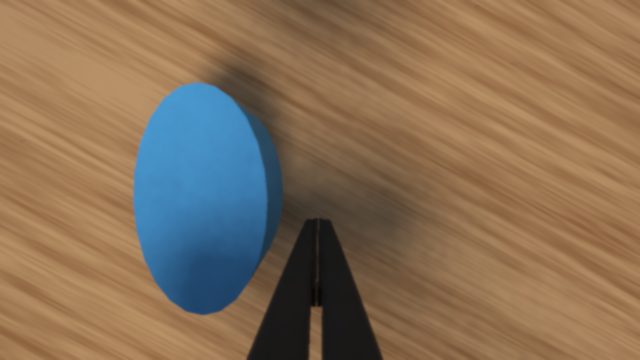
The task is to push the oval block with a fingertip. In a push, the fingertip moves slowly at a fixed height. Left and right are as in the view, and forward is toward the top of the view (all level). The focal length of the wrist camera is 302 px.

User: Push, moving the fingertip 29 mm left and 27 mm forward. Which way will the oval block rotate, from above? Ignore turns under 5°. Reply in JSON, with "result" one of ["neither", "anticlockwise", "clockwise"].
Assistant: {"result": "anticlockwise"}

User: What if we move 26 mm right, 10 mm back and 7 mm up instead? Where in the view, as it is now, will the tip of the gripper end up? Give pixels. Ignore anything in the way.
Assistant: (383, 254)
